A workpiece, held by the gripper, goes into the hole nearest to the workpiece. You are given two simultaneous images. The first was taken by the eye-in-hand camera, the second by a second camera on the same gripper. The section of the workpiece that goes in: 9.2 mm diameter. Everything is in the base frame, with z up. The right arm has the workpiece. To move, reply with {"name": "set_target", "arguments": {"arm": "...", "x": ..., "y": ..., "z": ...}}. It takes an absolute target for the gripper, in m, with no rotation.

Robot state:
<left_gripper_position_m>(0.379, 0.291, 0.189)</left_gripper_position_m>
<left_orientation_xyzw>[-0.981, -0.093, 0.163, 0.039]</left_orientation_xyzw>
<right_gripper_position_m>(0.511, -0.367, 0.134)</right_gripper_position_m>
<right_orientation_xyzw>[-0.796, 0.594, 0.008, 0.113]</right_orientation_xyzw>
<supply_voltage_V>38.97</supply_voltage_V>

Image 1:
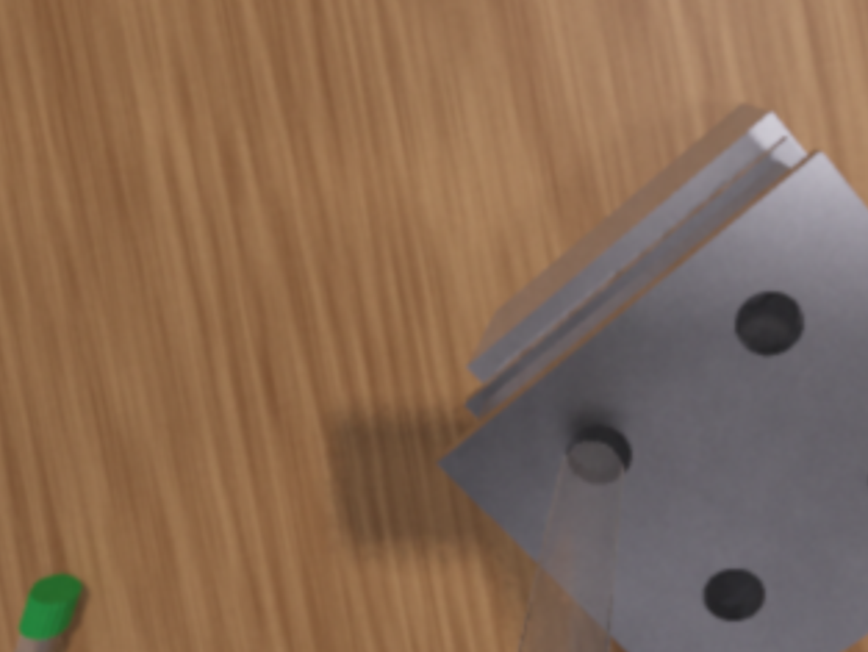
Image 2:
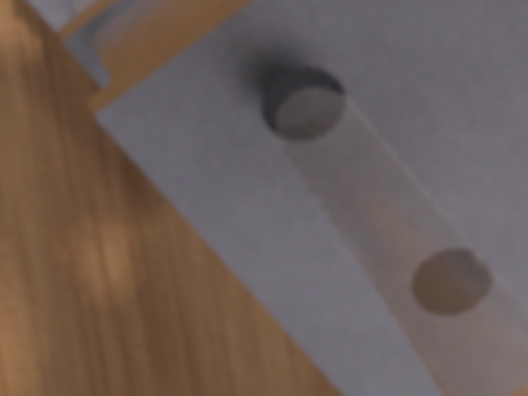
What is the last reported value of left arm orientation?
[-0.981, -0.093, 0.163, 0.039]

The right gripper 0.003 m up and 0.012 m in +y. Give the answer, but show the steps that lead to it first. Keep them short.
Now at (0.511, -0.367, 0.134)
Move by (0.000, 0.012, 0.003)
x: 0.511 + 0.000 = 0.511
y: -0.367 + 0.012 = -0.355
z: 0.134 + 0.003 = 0.137
Answer: {"name": "set_target", "arguments": {"arm": "right", "x": 0.511, "y": -0.355, "z": 0.137}}
